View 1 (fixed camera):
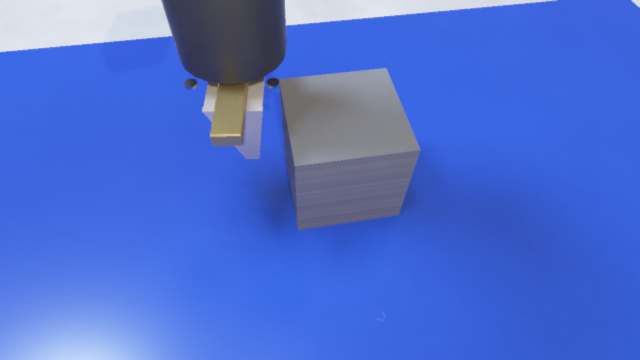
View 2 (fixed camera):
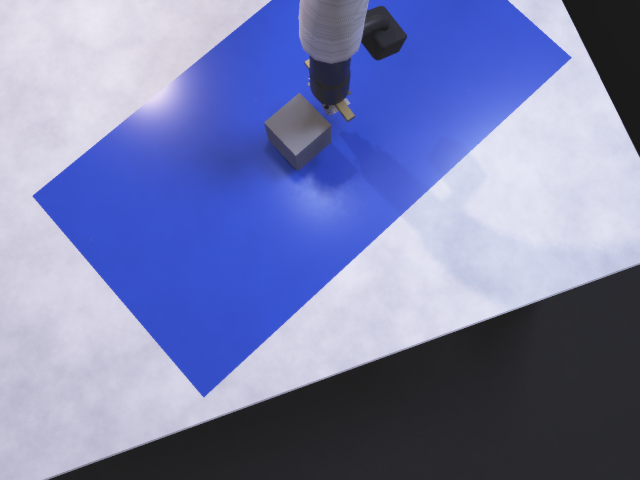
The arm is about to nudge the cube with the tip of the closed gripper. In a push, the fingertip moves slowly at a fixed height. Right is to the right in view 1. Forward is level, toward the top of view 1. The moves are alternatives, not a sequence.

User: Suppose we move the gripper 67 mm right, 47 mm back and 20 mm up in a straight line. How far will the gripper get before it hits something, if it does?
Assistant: About 15 mm

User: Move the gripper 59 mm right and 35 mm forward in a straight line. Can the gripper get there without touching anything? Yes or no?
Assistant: No

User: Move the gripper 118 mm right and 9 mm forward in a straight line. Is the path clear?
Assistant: No

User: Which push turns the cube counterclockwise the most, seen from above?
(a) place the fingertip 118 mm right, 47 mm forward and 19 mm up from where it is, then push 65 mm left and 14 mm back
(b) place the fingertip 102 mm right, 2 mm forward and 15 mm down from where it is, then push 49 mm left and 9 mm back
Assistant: (a)

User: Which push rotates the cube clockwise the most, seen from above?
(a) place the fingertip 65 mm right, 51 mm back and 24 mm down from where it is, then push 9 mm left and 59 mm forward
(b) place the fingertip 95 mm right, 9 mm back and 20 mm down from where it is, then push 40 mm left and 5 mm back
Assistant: (b)
